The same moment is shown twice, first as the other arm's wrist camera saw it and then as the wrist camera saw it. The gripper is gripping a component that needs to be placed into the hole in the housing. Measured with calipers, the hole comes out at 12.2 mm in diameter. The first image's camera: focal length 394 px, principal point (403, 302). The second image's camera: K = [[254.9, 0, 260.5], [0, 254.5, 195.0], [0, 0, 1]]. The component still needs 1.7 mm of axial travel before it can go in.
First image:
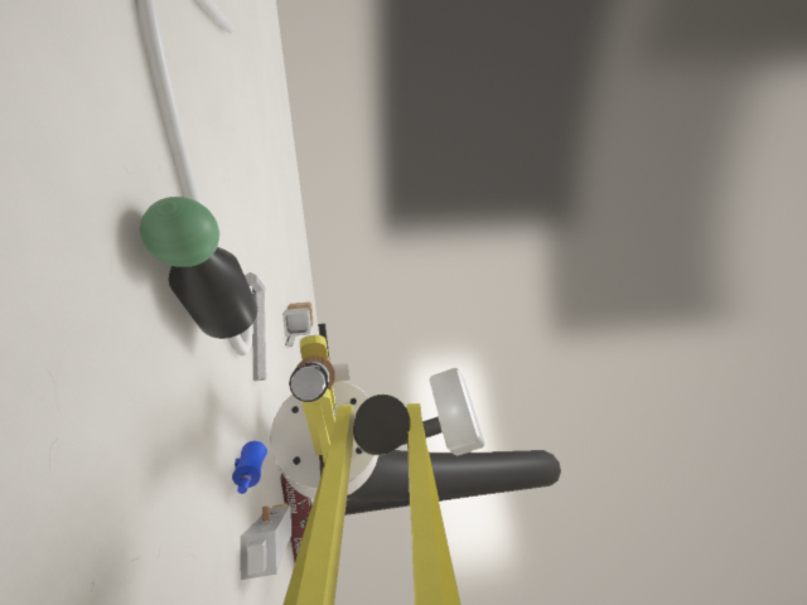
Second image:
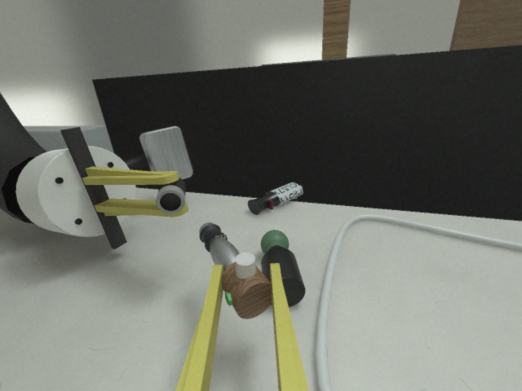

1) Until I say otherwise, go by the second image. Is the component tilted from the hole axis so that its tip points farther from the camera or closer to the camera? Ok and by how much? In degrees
farther, 2°
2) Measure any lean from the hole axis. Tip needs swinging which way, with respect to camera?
Toward the camera.
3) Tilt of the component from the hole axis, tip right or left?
left
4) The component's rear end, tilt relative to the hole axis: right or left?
right
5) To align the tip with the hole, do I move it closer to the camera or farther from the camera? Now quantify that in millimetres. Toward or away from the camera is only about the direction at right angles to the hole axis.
closer, 19.4 mm
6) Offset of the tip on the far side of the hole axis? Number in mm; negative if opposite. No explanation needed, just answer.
19.4
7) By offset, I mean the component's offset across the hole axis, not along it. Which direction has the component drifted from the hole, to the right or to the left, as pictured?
It has drifted to the right.
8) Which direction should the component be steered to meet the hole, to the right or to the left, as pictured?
It should be steered to the left.
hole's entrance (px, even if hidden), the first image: (376, 430)
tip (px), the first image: (307, 383)
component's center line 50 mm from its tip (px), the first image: (314, 376)
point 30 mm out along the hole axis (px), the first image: (371, 437)
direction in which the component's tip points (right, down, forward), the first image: [0.17, -0.13, -0.98]
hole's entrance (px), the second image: (170, 202)
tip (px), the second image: (207, 230)
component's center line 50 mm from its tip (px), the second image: (240, 278)
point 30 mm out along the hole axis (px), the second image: (166, 228)
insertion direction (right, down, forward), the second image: [-0.24, -0.41, 0.88]
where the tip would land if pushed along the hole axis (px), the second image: (207, 228)
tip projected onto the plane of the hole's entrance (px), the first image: (307, 382)
